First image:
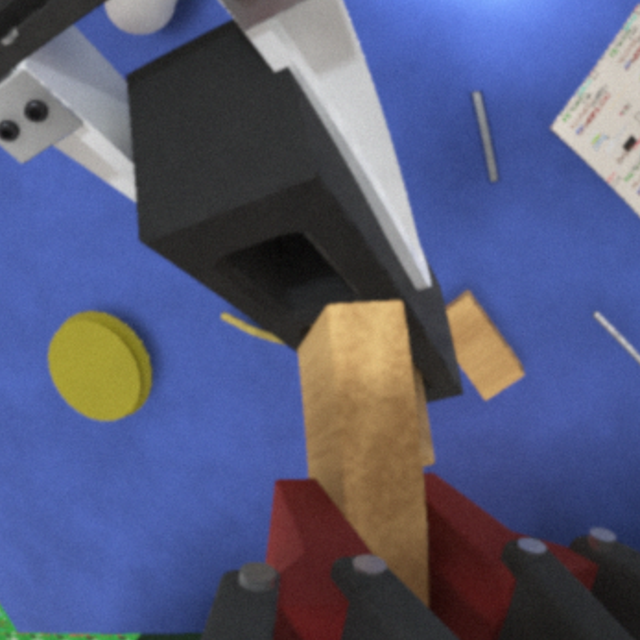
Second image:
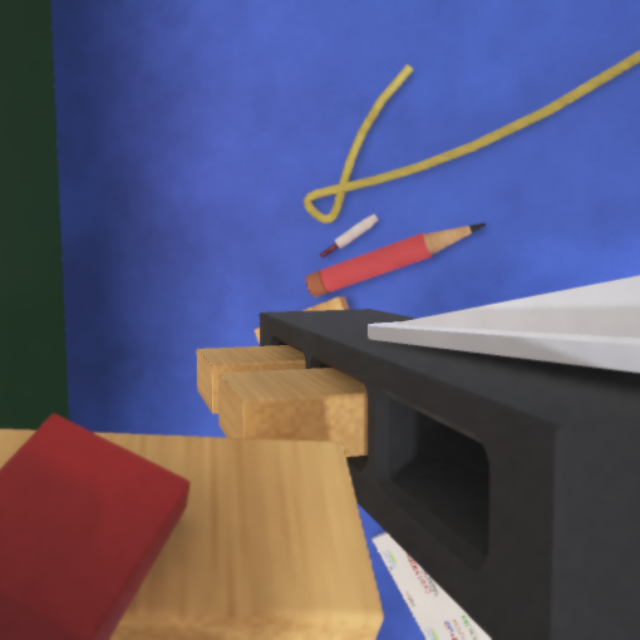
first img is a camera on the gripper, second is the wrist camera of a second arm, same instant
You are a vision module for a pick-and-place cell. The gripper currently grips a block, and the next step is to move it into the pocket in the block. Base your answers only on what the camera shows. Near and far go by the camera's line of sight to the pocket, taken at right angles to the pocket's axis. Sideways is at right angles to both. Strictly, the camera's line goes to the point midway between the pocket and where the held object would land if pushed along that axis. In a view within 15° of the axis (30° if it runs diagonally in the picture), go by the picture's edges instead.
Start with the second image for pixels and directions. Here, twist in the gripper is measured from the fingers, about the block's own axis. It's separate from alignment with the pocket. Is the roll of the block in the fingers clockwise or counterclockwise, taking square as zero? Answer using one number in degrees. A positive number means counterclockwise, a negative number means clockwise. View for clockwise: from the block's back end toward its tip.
+8
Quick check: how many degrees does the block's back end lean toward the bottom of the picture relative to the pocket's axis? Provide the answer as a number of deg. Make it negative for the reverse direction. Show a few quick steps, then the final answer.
Tip at (352, 542)
20 mm back along its center line: (229, 539)
If it were straight, that would be at (230, 554)
The difference has a component of 15.0 px toward the top of the picture
At about 6.78 px/mm, that's 15.0 / 6.78 = 2.2 mm
Its back end leans asin(2.2 / 20) = 6° that way, so its tip points toward the bottom of the picture
So: -6
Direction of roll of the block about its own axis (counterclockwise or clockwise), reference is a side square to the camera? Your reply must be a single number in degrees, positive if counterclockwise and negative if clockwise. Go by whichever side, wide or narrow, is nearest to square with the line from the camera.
+35
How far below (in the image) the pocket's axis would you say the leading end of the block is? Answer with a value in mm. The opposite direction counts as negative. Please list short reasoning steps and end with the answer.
Tip at (352, 542), pocket at (421, 467)
Gap along the axis ≈ 14.2 mm
Pushed straight in, it lands at (432, 534)
Its miss has a component of 68.3 px toward the bottom of the picture
Scale that way ≈ 6.29 px/mm
Offset = 68.3 / 6.29 = 10.9 mm
So: +10.9
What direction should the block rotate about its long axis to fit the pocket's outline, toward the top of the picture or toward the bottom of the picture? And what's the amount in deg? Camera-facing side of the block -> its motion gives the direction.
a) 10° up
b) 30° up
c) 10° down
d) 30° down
b
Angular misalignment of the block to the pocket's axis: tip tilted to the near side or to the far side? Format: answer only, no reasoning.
near side
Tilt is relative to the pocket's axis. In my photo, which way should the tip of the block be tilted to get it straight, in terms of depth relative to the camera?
Away from the camera
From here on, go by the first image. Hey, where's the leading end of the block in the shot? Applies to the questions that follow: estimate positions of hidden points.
(344, 328)
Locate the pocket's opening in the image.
(294, 283)
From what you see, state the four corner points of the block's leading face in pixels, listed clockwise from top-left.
(326, 304), (404, 299), (358, 346), (296, 350)
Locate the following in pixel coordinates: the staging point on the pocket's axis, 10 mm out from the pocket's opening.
(301, 327)
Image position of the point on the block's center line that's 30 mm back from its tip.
(360, 489)
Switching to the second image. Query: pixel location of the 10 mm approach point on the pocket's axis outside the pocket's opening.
(366, 471)
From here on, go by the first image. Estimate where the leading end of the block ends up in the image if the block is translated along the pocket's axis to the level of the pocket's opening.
(332, 261)
